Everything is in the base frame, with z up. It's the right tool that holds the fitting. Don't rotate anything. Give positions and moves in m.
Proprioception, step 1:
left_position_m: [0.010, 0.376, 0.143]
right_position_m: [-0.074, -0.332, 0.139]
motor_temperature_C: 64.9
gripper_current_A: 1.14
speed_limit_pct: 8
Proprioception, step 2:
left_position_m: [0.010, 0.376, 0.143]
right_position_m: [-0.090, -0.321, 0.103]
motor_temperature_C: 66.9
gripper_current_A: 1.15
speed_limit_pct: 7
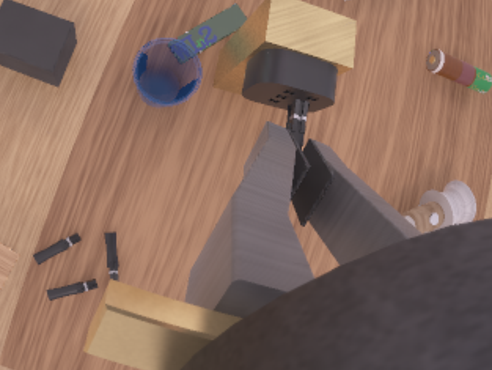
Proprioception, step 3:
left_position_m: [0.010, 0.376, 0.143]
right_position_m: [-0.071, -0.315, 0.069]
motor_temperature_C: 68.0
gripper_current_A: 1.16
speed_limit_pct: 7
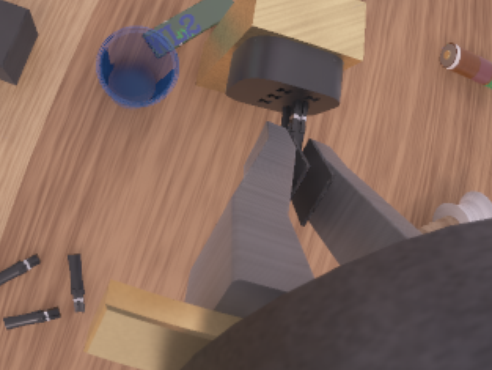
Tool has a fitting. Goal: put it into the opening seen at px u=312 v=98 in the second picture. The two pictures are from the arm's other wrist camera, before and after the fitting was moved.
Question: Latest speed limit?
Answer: 7%
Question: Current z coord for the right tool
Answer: 0.069
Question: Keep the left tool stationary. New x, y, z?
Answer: [0.010, 0.376, 0.143]
